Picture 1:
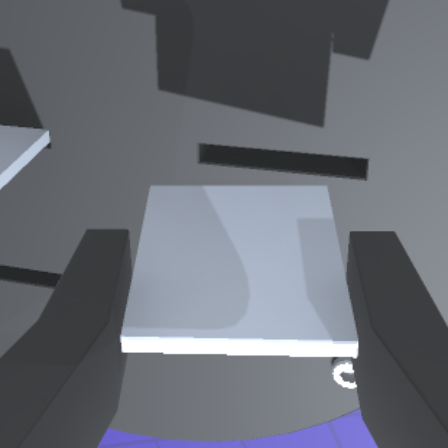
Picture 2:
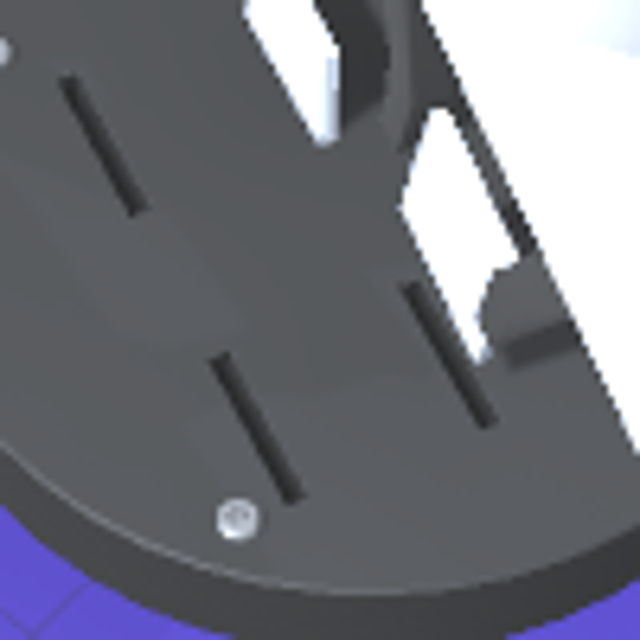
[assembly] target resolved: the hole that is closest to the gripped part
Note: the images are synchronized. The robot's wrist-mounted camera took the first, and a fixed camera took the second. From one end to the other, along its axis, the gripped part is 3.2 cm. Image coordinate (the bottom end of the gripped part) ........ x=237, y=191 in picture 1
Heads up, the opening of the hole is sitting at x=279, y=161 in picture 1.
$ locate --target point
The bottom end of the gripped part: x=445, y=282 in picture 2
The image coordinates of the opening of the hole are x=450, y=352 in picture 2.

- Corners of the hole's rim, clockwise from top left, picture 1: x=198, y=144, x=367, y=159, x=365, y=178, x=199, y=162
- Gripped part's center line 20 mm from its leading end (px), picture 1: x=237, y=278
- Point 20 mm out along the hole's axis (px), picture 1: x=251, y=228
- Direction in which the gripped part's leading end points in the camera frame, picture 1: [0.09, -0.48, 0.87]
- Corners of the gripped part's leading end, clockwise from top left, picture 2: x=400, y=207, x=415, y=201, x=490, y=359, x=475, y=364
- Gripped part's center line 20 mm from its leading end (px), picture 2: x=465, y=226
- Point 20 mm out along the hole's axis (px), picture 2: x=458, y=269
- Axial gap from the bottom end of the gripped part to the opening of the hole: 11.5 mm
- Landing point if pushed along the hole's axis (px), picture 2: x=440, y=330
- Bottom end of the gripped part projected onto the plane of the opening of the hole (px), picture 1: x=255, y=155
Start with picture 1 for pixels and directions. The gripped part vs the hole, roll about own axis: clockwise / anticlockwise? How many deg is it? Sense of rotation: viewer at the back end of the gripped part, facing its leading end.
0°
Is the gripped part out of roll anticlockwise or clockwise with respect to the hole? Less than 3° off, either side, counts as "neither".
neither
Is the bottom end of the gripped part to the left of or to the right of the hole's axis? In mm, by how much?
3.7 mm left
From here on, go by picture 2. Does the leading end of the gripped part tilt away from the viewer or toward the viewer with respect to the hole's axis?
Away
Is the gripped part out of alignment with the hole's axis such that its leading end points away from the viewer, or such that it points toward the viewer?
Away
